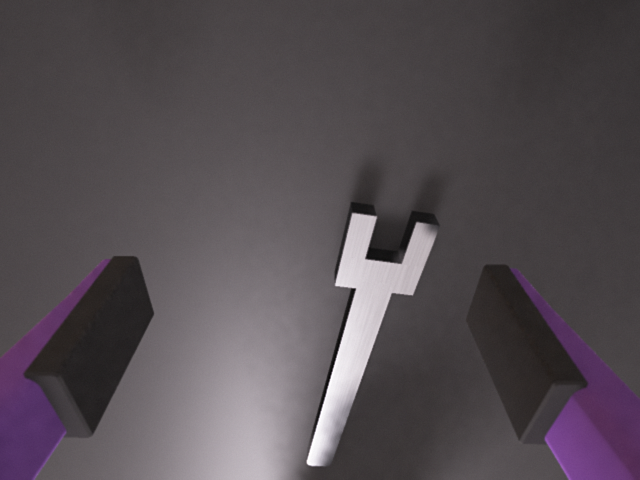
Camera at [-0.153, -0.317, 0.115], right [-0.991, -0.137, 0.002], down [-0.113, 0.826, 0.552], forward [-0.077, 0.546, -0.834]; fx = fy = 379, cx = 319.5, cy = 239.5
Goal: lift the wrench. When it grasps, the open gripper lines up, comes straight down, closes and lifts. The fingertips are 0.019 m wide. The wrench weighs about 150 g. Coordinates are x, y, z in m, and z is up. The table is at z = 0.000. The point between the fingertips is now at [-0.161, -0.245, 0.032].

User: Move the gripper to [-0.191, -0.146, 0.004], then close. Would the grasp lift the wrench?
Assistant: Yes

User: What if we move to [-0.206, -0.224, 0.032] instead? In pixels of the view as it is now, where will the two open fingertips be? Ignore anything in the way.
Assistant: [295, 351] and [579, 356]
